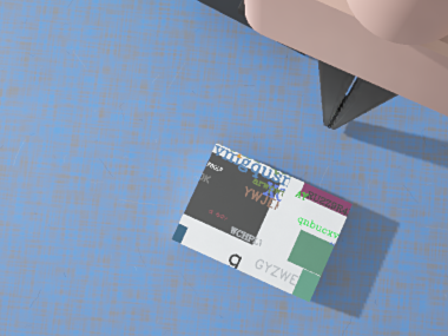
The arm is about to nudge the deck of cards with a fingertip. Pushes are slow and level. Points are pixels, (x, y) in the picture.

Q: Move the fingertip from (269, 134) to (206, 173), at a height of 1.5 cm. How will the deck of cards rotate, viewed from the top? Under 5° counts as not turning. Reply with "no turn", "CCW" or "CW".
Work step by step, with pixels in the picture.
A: In the picture, it goes mostly left.
The center of mass is at (262, 222).
The push's line passes above the center of mass.
Pushing left, above the center of mass, turns it counterclockwise.
Answer: CCW
